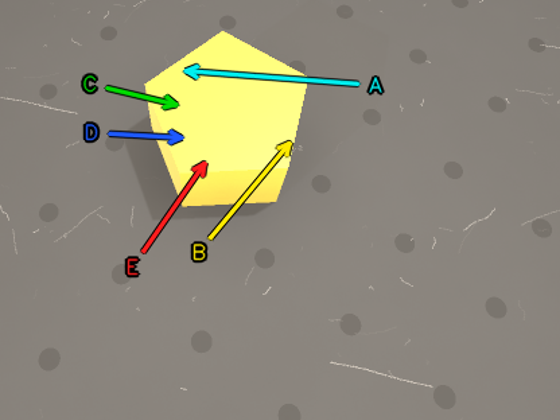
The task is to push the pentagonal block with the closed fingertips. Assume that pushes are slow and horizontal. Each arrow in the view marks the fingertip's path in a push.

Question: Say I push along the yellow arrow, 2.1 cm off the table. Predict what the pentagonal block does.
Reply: It slides, and turns counterclockwise by about 35° (seen from above).

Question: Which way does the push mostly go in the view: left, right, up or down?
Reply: up

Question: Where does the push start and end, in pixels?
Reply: From (210, 238) to (289, 143)
